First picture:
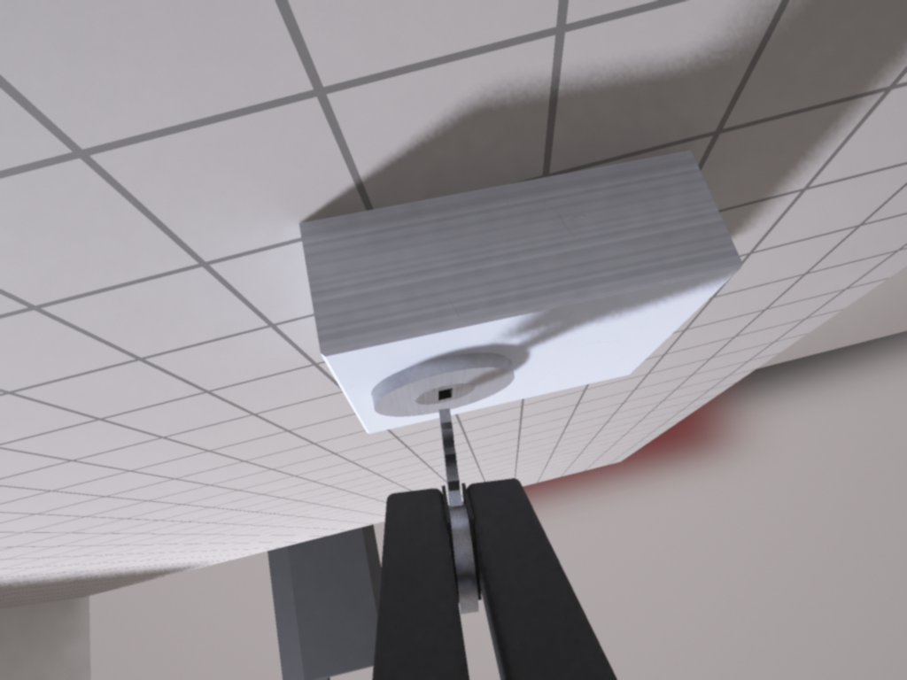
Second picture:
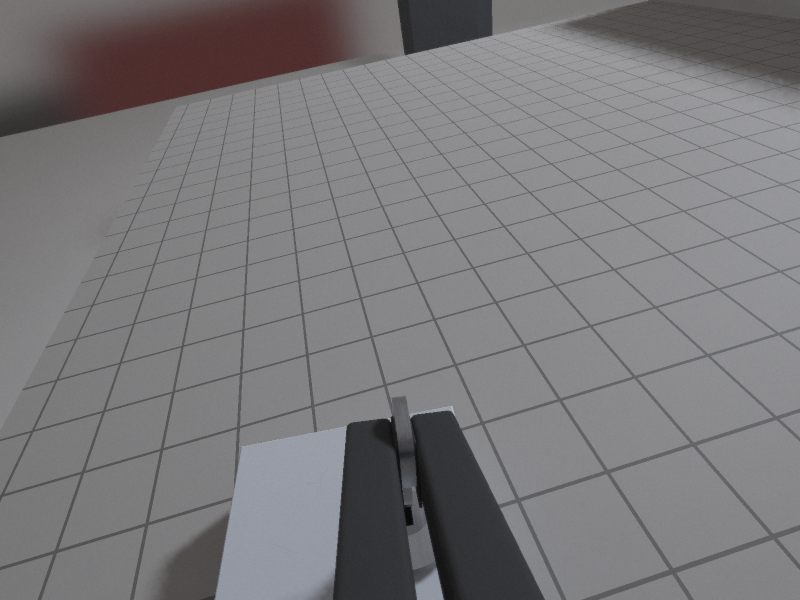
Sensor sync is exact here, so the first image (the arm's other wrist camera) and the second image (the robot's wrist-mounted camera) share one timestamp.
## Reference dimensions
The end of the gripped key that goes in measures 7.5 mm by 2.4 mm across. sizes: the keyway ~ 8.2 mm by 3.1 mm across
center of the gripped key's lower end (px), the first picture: (444, 410)
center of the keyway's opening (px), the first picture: (445, 394)
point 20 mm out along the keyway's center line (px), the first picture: (466, 485)
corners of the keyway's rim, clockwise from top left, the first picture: (438, 390), (452, 387), (451, 397), (438, 400)
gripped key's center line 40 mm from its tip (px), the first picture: (468, 609)
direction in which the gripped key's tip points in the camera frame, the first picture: [-0.12, -0.93, 0.34]
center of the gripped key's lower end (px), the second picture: (407, 503)
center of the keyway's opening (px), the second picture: (406, 511)
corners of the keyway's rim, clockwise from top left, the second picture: (399, 499), (409, 497), (413, 524), (402, 526)
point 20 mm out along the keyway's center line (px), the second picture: (395, 476)
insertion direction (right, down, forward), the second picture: [0.15, 0.76, 0.63]
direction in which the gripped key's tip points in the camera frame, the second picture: [0.04, 0.78, 0.62]
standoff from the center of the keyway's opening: 3.2 mm
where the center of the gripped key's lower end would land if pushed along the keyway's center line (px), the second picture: (409, 508)
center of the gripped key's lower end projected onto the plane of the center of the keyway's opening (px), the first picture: (441, 396)
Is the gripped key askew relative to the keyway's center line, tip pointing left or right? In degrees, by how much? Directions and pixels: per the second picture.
left, 6°
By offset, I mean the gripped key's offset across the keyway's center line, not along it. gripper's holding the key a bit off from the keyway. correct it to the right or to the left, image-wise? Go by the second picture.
to the left
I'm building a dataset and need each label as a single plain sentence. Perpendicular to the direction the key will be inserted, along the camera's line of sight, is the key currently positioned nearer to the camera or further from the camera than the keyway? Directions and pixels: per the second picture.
It is positioned further from the camera.
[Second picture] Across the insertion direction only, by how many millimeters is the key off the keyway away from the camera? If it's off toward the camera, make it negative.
+0.7 mm
